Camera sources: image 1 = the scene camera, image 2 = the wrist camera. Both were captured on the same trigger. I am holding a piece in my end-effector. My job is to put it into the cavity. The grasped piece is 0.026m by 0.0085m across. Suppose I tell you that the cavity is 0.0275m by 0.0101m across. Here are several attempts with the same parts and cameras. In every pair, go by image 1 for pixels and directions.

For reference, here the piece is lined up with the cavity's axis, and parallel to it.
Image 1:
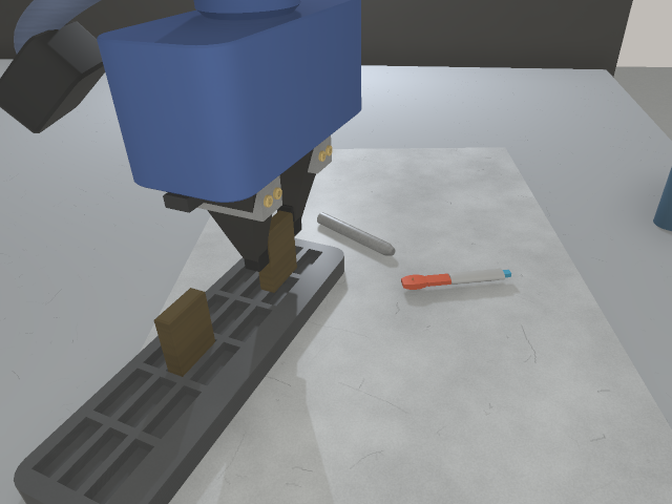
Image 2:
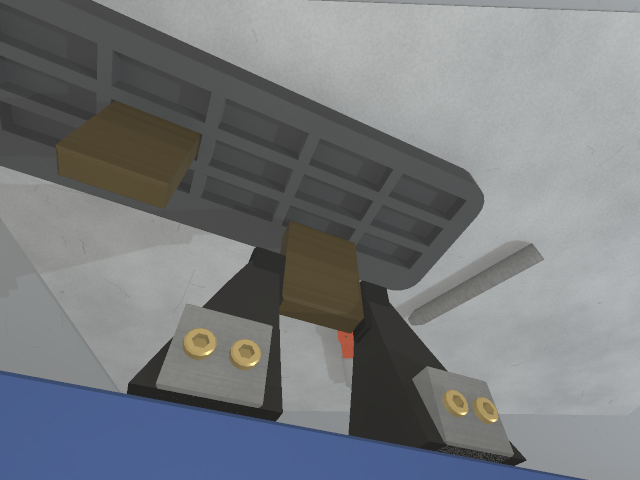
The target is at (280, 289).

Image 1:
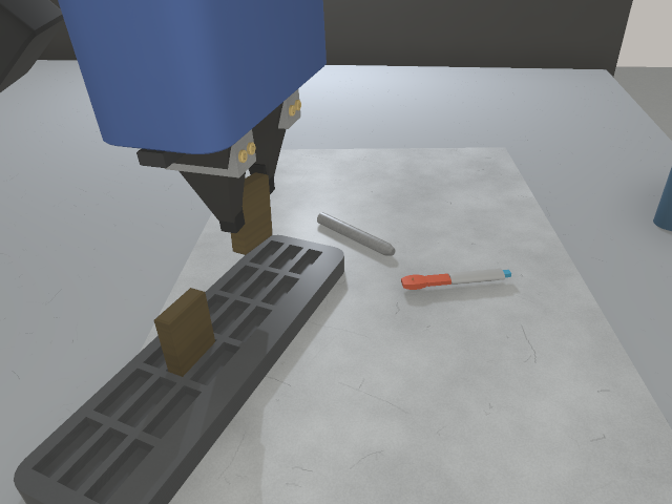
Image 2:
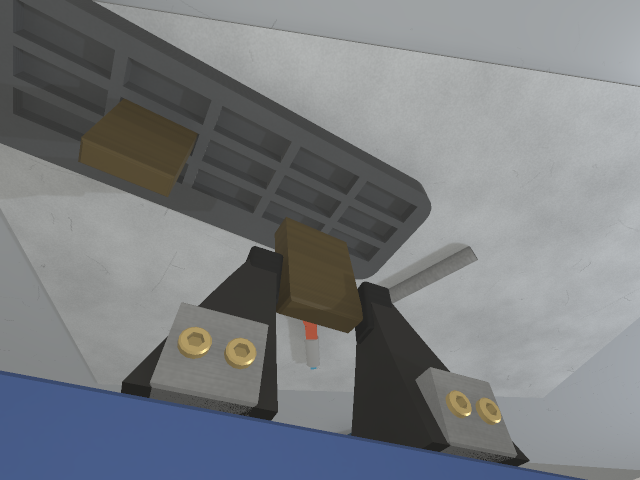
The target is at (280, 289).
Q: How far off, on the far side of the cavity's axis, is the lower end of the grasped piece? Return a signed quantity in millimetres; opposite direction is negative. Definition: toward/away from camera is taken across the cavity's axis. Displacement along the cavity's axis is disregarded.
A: 8.6
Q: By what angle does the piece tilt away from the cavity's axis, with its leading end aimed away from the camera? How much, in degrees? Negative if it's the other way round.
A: -3
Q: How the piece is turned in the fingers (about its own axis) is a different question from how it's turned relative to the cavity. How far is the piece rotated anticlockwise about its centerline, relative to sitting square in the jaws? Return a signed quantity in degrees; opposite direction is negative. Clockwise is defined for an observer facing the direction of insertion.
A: -9
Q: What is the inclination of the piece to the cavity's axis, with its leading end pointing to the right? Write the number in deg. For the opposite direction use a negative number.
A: -2
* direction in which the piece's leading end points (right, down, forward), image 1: [0.01, 0.87, 0.49]

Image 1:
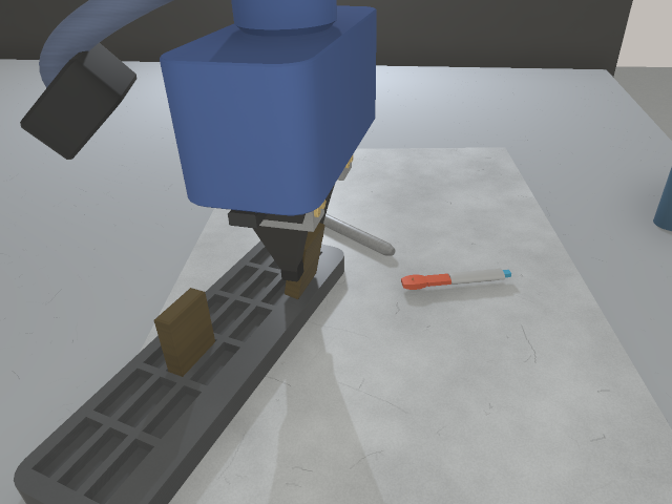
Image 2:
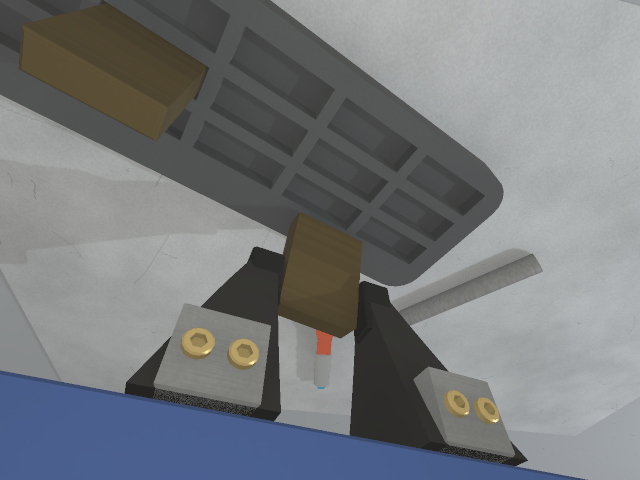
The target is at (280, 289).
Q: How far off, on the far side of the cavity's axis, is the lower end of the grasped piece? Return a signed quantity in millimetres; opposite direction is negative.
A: 1.6
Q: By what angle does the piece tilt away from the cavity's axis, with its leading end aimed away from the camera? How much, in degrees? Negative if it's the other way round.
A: 7
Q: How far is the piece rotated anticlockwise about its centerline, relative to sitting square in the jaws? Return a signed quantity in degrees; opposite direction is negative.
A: -6
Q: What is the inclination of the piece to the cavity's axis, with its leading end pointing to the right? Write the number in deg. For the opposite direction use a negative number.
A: -10
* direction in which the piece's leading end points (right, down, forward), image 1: [-0.16, 0.77, 0.62]

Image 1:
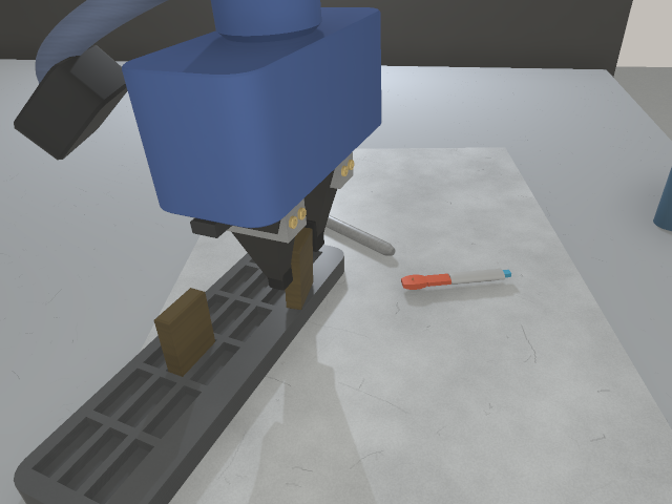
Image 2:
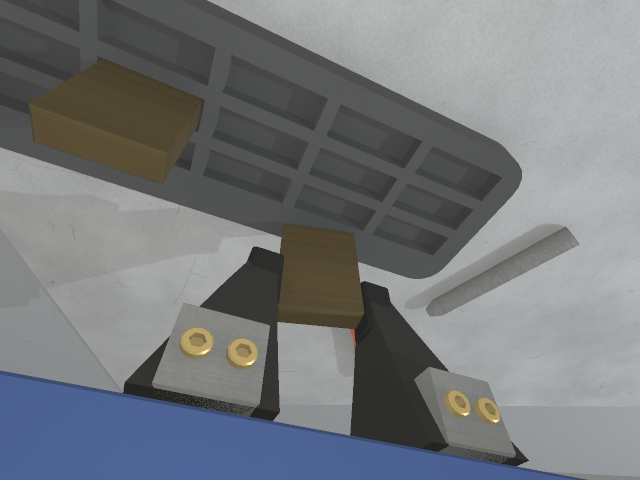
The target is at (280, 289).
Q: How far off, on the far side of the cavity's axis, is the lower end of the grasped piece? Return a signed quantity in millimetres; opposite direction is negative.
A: -8.0
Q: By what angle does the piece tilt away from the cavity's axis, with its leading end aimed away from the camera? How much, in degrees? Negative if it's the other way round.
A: 0
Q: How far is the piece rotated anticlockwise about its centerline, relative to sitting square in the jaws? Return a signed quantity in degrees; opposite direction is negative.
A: 13
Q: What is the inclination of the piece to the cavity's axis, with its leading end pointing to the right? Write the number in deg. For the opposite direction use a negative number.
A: -2
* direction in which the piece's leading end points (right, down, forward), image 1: [-0.01, 0.84, 0.54]
